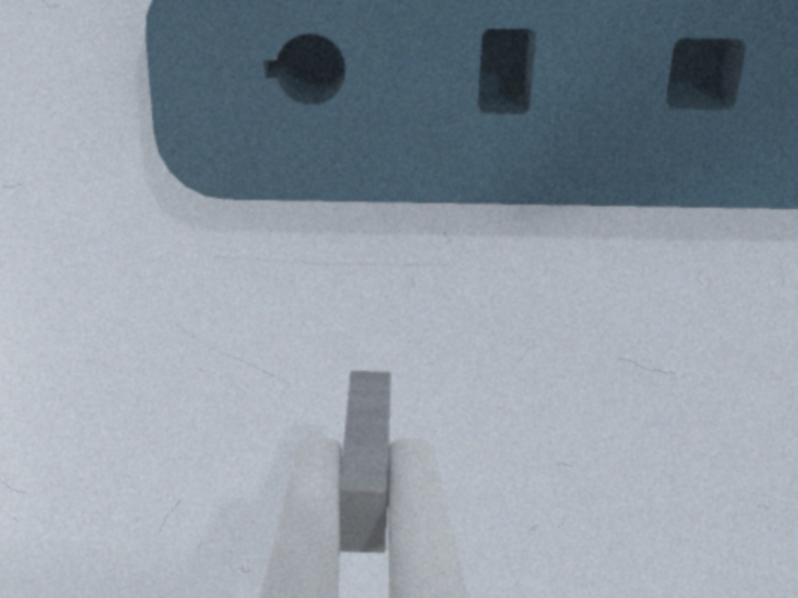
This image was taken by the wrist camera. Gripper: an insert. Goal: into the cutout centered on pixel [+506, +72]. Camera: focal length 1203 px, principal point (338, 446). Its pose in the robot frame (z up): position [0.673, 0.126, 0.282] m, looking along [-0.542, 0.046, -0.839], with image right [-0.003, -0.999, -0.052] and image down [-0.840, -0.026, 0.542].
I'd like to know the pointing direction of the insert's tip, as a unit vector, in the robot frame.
[0.03, 0.00, -1.00]

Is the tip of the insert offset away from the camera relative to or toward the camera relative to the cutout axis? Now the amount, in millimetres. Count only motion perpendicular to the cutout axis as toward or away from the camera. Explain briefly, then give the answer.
Tip at (370, 400), cutout at (506, 72)
Gap along the axis ≈ 17.2 mm
Pushed straight in, it lands at (373, 339)
Its miss has a component of 258.4 px away from the camera
Scale that way ≈ 6.99 px/mm
Offset = 258.4 / 6.99 = 37.0 mm
=> Away, 37.0 mm

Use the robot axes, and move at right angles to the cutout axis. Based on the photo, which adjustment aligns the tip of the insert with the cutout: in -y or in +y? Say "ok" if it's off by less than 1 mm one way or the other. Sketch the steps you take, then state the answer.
Move right ≈ 19.2 mm, along [0.08, -1.00, 0.00]
Move away from the camera ≈ -36.9 mm, along [-1.00, -0.08, 0.00]
y: 19.2 × -1.0 + -36.9 × -0.08 = -16.2 mm
=> -y

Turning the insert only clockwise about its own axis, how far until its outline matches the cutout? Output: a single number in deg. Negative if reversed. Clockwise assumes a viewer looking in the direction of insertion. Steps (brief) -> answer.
Across its tip, its midline runs from (349, 400) to (390, 401)
Matched to the cutout, that would run from (349, 400) to (390, 401)
So it's rolled about 0°
=> 0

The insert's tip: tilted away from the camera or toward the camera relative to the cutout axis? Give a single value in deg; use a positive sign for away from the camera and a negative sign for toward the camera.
-2

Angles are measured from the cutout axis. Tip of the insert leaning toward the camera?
Yes

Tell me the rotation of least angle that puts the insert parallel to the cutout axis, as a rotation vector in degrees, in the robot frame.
[0, 2, 0]

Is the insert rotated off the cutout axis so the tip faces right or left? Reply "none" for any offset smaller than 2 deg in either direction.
none
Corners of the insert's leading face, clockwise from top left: (349, 369), (391, 370), (390, 430), (349, 429)
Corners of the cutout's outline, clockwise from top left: (482, 28), (536, 28), (529, 114), (477, 113)
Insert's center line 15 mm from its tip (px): (366, 467)
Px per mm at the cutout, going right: 8.0
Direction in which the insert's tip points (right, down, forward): [0.05, -0.57, 0.82]
